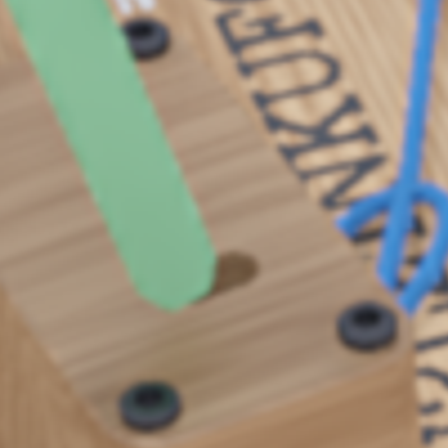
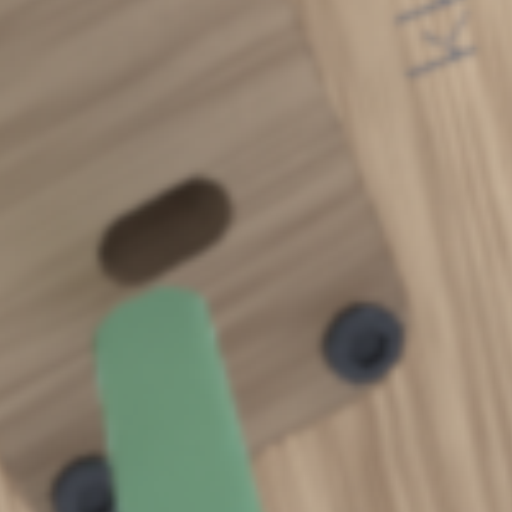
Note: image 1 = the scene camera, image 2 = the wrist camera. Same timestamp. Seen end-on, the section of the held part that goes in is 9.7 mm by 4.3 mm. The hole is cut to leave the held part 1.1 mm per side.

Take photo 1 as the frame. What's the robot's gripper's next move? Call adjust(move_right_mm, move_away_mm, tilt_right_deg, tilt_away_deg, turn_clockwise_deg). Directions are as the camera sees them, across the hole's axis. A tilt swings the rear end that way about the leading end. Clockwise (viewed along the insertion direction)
adjust(2.7, 5.3, 13, 2, 0)
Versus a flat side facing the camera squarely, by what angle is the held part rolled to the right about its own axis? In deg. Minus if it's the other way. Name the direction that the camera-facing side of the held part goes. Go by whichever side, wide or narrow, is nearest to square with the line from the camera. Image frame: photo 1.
+9
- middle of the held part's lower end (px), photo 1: (186, 295)
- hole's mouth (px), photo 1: (209, 278)
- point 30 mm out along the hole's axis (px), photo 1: (185, 64)
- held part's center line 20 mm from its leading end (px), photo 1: (129, 165)
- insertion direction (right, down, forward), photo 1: [0.02, 0.76, 0.65]
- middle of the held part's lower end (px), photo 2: (145, 309)
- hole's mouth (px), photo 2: (165, 232)
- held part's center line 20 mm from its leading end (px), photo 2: (167, 411)
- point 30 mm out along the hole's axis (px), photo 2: (297, 357)
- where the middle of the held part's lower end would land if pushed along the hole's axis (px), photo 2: (137, 300)
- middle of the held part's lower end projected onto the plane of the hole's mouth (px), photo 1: (188, 311)
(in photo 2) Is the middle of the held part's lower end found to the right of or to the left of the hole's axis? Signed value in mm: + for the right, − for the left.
-2.1
